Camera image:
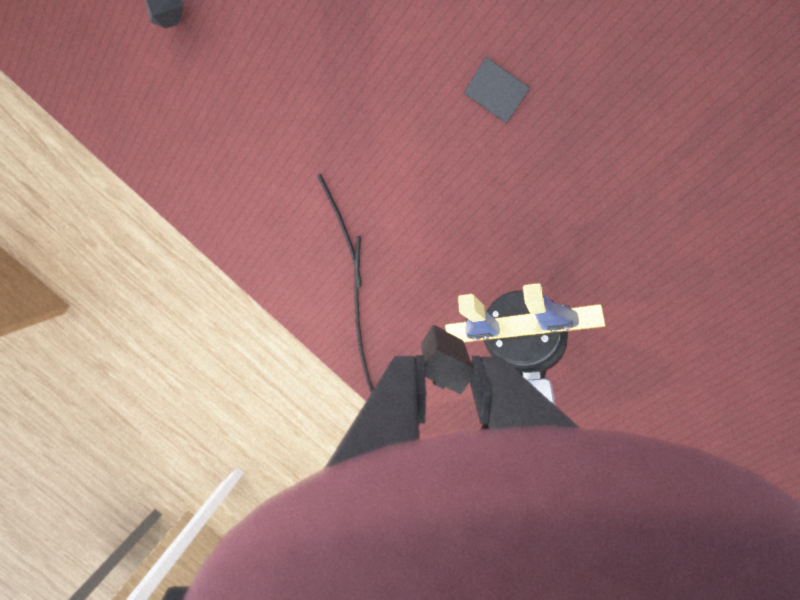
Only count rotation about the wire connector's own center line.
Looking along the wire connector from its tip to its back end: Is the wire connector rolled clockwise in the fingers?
No

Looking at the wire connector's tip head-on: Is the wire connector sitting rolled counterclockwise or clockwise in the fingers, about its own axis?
Counterclockwise

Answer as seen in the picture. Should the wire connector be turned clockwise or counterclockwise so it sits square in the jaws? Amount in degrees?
Counterclockwise, 30 degrees
